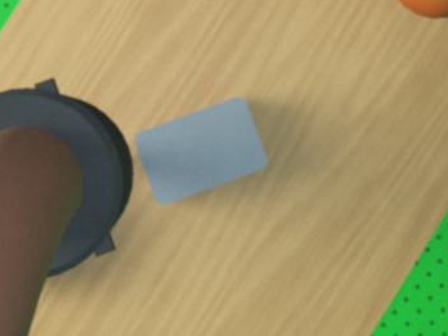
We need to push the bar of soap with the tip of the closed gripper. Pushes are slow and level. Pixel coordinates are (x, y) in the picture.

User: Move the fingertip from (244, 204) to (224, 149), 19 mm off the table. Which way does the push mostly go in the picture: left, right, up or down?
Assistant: up

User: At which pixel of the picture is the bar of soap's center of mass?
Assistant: (200, 150)

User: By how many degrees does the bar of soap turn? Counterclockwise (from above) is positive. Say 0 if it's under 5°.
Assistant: 20
